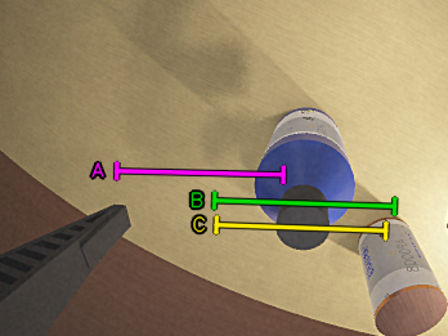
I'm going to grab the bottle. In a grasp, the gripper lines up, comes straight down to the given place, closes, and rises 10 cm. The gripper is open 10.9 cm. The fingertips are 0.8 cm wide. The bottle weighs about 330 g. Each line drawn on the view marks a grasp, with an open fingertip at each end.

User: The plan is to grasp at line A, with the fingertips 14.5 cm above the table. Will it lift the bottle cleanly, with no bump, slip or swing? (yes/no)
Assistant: no
